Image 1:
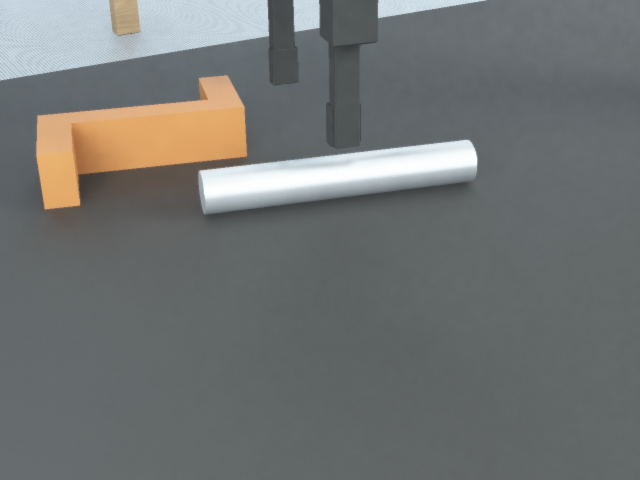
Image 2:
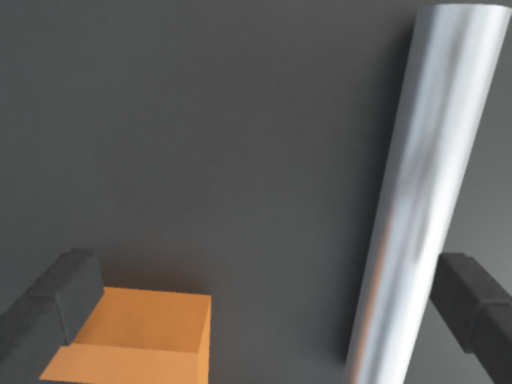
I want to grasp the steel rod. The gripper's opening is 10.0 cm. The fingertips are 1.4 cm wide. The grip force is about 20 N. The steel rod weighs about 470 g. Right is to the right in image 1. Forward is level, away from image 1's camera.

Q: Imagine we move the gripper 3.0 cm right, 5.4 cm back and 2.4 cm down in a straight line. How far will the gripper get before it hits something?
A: All the way
